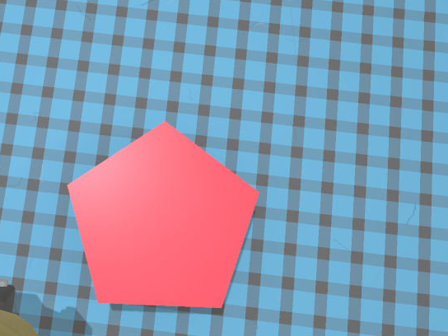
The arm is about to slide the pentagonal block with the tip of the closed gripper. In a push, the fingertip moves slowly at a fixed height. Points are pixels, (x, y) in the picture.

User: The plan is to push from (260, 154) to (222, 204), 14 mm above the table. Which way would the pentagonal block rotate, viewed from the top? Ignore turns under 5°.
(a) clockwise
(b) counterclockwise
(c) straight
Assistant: a

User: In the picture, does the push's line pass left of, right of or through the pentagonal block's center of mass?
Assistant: Right of it
